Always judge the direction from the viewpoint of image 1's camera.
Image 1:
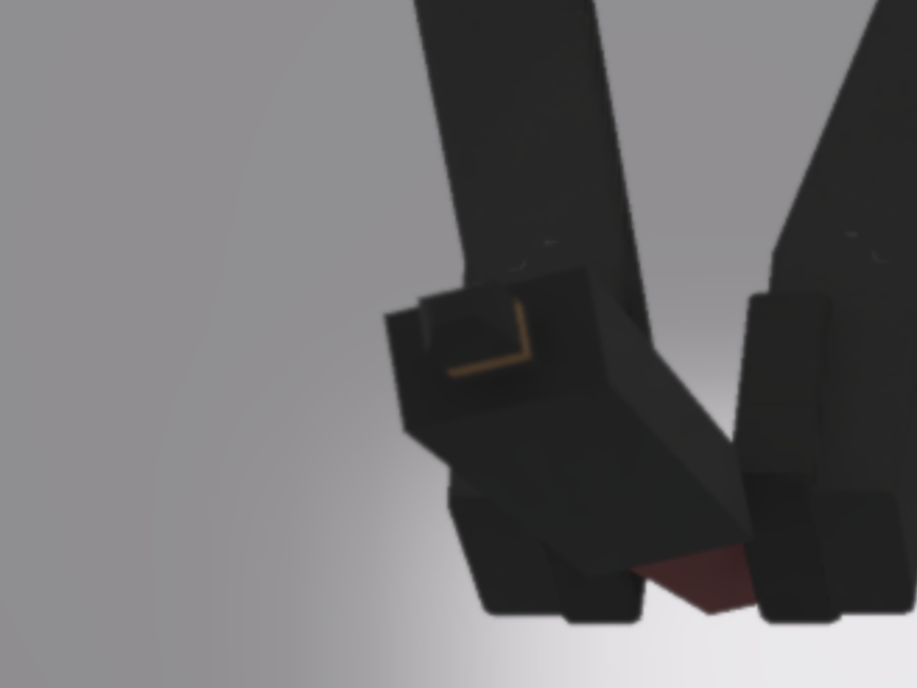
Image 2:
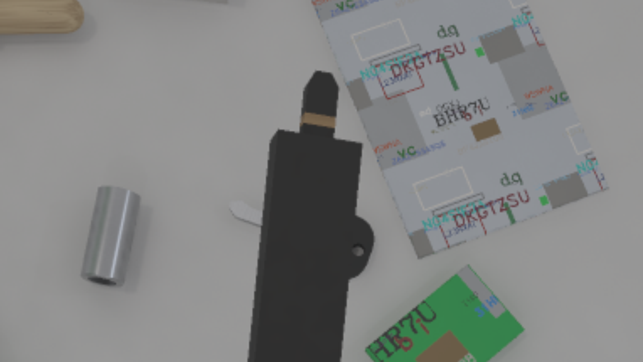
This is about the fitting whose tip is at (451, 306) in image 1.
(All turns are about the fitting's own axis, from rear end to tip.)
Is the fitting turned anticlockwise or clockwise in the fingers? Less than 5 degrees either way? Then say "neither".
Anticlockwise
